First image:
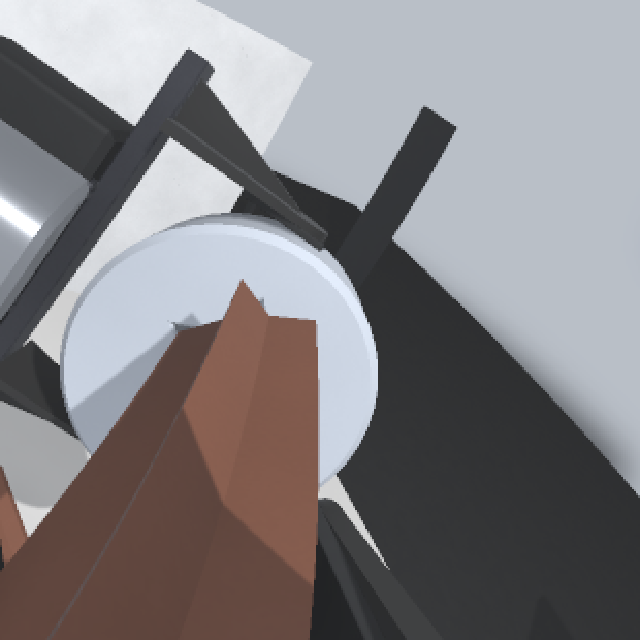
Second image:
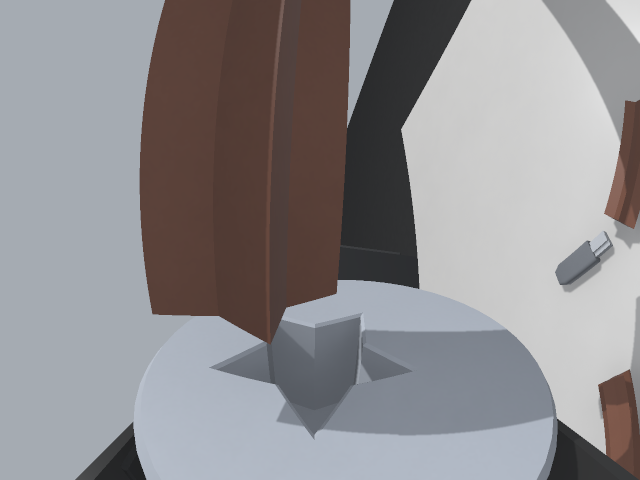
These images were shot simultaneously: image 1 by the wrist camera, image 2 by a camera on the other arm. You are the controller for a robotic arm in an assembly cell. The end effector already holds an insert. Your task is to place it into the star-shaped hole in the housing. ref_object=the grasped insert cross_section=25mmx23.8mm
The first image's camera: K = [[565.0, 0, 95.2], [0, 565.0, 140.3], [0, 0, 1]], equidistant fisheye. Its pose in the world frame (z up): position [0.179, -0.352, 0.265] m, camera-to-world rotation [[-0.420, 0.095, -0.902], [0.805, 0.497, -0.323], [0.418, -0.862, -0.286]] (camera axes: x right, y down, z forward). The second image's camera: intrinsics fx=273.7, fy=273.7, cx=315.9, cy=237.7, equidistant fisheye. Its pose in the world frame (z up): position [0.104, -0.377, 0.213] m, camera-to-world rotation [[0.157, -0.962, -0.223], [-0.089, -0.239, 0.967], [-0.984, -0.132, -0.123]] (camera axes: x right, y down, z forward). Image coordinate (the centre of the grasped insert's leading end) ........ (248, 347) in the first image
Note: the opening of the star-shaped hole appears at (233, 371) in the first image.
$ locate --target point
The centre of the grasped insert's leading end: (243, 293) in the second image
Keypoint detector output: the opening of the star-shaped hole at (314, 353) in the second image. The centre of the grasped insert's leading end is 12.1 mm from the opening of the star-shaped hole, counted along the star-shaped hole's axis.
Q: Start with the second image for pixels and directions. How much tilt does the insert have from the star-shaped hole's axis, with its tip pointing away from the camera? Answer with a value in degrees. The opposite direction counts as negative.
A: -1
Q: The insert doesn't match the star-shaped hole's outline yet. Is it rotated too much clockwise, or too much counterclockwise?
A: It's rotated too much counterclockwise.
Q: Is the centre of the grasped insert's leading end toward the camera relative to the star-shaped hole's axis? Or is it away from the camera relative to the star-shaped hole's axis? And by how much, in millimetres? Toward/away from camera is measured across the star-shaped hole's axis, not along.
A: Toward, 1.0 mm
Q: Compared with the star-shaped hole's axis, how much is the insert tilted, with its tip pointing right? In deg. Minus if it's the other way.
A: -3
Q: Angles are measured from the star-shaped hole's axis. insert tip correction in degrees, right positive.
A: 3
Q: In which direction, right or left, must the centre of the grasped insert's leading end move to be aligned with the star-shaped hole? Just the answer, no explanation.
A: Right
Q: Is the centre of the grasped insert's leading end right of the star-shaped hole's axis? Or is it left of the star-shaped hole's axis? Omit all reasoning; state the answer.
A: Left
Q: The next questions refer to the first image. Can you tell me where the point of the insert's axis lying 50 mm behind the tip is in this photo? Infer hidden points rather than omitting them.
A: (193, 517)
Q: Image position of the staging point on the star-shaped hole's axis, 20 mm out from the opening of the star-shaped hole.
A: (218, 411)
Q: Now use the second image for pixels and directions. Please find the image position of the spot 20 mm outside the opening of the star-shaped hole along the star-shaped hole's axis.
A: (315, 234)
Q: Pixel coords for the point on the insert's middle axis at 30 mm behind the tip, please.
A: (250, 72)
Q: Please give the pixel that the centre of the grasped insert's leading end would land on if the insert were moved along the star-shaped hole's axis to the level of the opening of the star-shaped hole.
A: (252, 360)
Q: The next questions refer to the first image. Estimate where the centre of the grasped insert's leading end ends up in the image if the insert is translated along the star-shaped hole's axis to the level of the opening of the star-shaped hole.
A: (254, 328)
